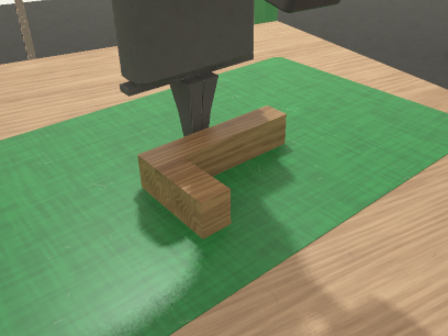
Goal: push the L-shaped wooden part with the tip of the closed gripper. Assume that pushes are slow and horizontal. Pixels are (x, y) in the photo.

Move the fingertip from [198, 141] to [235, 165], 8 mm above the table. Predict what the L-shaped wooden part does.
It slides, and turns clockwise by about 20° (seen from above).
